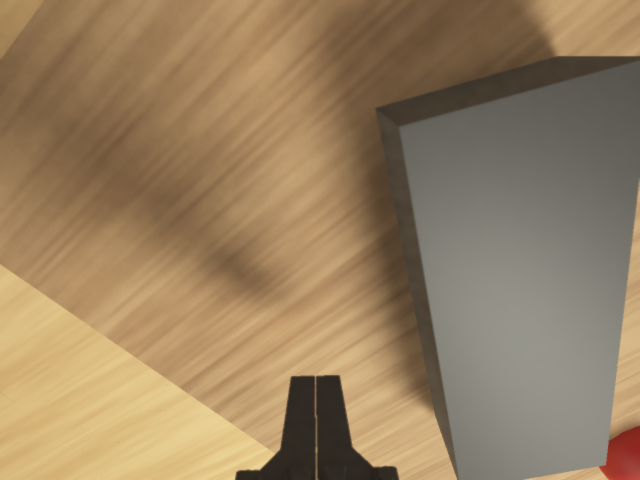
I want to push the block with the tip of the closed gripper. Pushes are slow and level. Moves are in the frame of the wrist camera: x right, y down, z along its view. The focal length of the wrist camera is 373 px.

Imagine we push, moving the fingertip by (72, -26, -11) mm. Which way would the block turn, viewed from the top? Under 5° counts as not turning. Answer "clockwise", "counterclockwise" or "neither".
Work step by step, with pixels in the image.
The push goes from (315, 385) to (512, 326).
In the image, it goes mostly right.
The center of mass is at (502, 304). Projected to the push's height, it's at (518, 325).
The push's line passes through the center of mass.
Pushing right, through the center of mass, slides it with almost no turn.
Answer: neither
